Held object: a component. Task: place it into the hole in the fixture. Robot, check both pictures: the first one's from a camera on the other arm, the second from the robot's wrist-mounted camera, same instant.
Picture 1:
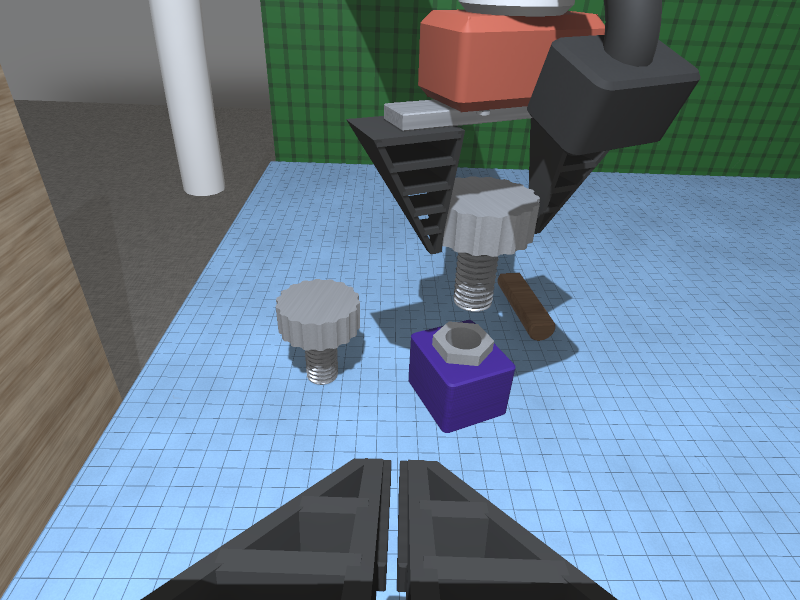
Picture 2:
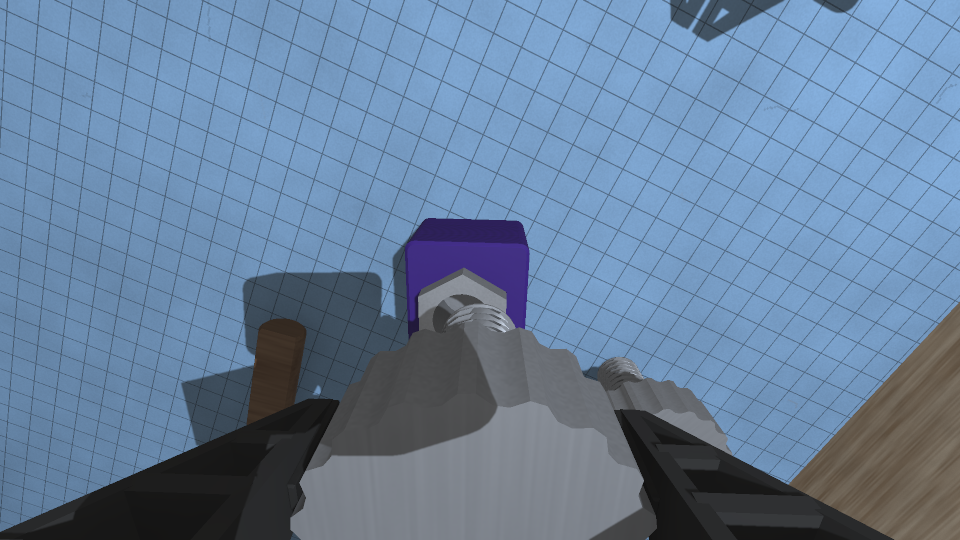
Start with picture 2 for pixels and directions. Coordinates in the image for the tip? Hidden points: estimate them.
[479, 336]

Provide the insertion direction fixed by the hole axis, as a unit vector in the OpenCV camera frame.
[0.04, -0.34, 0.94]

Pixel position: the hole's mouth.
[462, 321]

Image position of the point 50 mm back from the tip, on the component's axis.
[474, 502]

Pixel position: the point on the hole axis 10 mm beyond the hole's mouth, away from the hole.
[459, 335]

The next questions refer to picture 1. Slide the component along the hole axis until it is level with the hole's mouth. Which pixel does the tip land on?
[464, 355]

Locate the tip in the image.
[472, 301]

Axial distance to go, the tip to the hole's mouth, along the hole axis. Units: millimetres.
35.2 mm

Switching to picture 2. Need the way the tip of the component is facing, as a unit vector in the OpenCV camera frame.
[0.01, -0.34, 0.94]

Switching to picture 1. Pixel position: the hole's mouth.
[463, 338]

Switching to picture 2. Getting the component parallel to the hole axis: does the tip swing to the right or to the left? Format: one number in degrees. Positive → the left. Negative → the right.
-1.3

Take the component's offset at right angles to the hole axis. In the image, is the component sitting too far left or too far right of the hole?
Right

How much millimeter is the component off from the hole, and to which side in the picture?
5.6 mm to the right

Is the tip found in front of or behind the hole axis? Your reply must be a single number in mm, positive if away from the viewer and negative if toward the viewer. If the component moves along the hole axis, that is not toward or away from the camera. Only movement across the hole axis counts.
-14.3

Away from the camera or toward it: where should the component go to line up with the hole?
Away from it

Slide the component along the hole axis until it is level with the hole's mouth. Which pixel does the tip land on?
[483, 285]

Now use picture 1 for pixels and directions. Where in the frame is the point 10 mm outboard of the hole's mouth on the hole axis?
[465, 323]

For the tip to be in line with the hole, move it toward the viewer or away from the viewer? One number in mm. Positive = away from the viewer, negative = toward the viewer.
15.2

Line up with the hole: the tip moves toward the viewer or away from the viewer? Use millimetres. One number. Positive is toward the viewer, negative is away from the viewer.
-15.2
